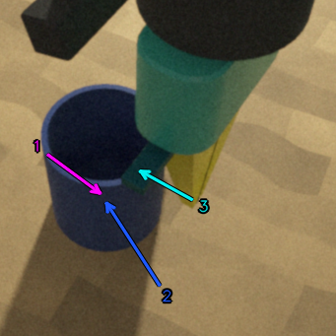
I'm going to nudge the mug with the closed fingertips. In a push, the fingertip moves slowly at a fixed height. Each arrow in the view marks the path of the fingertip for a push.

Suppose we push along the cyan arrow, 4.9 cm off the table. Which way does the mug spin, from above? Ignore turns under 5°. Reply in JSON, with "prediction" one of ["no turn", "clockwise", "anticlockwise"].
{"prediction": "no turn"}
